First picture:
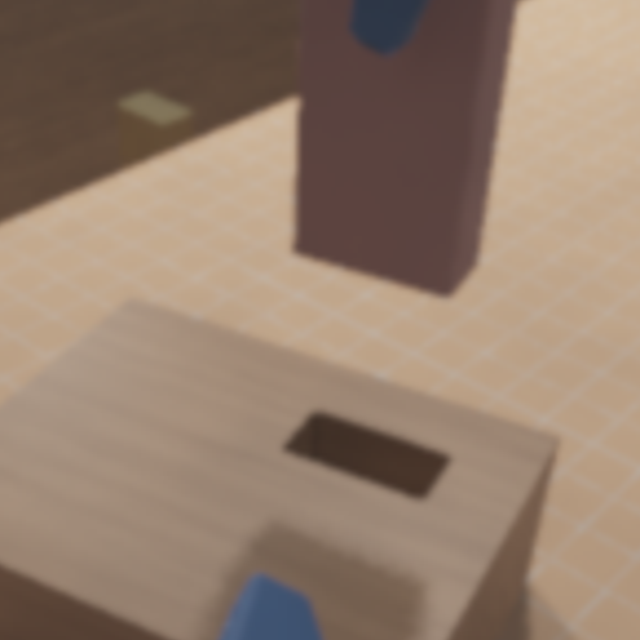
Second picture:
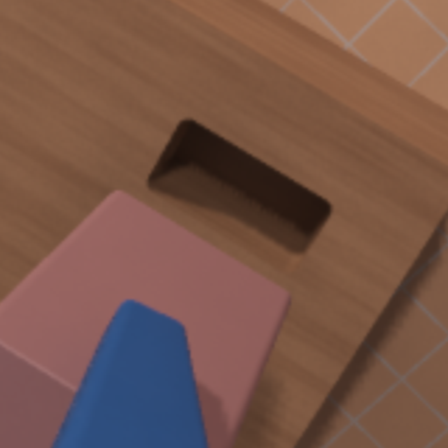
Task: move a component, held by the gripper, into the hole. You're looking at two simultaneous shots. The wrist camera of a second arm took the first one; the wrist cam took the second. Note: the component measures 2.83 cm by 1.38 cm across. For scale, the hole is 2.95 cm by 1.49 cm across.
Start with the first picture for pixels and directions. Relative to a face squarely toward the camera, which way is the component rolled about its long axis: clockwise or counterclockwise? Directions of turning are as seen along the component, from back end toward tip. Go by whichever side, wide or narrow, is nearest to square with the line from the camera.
Clockwise
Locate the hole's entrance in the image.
x=367, y=453
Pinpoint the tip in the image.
x=384, y=258
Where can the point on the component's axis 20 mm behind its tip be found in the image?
x=395, y=142
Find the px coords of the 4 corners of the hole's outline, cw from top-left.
x=314, y=407, x=455, y=456, x=424, y=502, x=278, y=450
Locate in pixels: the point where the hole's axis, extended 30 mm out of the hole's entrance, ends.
x=379, y=316
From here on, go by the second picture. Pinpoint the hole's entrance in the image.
x=238, y=196
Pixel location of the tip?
x=181, y=281
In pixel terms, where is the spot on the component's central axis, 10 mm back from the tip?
x=163, y=308
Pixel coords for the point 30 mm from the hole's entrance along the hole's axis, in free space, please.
x=199, y=254
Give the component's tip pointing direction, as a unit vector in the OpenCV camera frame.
[0.20, -0.20, 0.96]
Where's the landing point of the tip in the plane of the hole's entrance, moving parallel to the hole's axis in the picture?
x=238, y=196
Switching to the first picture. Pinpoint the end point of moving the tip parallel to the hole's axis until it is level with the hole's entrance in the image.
x=367, y=453
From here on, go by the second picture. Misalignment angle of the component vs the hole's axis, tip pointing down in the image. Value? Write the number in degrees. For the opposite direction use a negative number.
0.0
